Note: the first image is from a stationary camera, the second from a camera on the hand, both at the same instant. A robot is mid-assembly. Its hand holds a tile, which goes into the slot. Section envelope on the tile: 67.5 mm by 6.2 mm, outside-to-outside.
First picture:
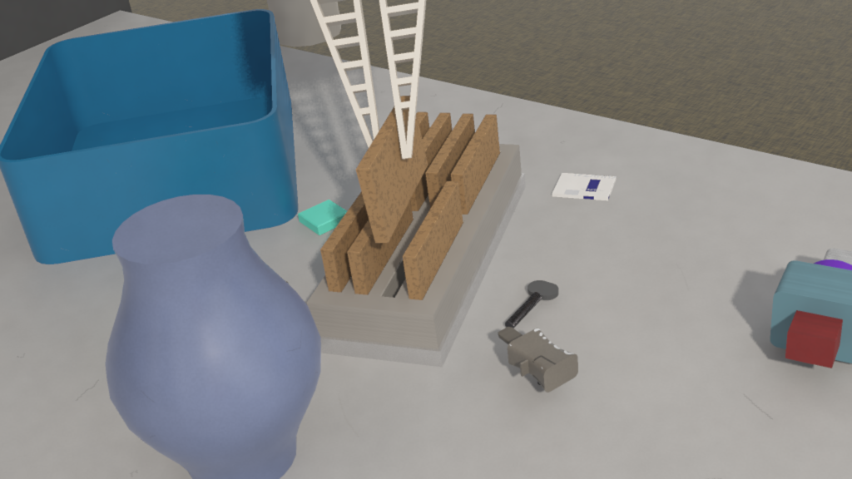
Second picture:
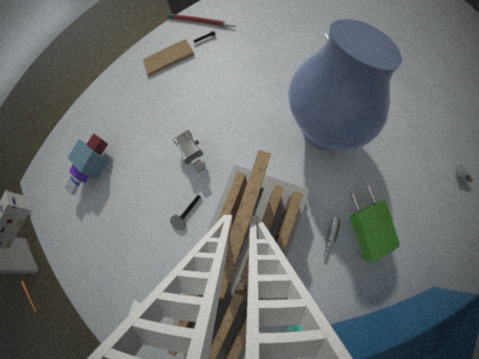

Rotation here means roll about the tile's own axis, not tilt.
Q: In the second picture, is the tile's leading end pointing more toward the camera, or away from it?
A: Away
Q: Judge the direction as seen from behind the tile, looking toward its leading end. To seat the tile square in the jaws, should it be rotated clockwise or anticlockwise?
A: Anticlockwise
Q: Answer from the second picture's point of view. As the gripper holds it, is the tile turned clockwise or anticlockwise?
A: Clockwise
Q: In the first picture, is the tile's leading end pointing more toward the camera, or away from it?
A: Away
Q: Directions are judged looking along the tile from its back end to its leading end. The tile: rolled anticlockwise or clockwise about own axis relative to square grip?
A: Clockwise
